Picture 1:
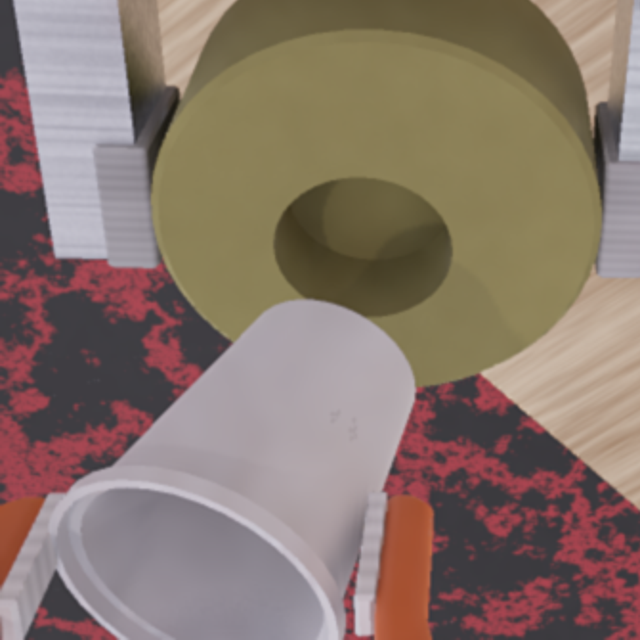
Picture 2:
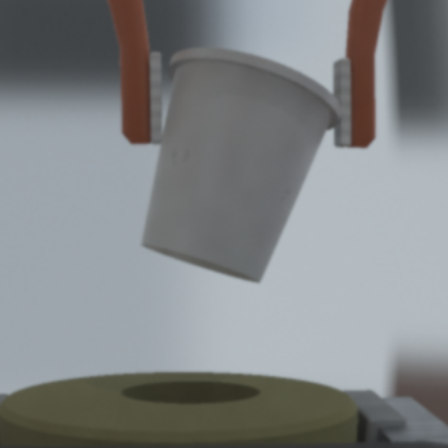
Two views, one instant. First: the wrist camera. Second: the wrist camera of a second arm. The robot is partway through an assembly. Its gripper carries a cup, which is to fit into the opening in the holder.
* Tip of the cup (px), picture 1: x=332, y=369
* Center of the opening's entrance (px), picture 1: x=363, y=250
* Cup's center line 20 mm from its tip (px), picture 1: x=259, y=484
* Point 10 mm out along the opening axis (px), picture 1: x=357, y=294
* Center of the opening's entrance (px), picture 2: x=190, y=391
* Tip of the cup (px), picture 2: x=200, y=263
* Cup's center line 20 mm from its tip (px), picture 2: x=232, y=161
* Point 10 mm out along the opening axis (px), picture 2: x=190, y=337
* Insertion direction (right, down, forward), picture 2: [0.01, 0.99, 0.14]
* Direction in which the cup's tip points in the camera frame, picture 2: [-0.30, 0.95, 0.13]
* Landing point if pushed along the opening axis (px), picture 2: x=201, y=390
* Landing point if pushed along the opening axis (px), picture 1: x=349, y=258
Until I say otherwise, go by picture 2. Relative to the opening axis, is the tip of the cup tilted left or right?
Left
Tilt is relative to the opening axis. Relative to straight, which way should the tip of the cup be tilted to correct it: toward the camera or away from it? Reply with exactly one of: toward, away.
away
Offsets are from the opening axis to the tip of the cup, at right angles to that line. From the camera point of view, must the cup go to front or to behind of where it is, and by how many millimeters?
To front, 1.6 mm
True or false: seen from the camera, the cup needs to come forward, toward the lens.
True
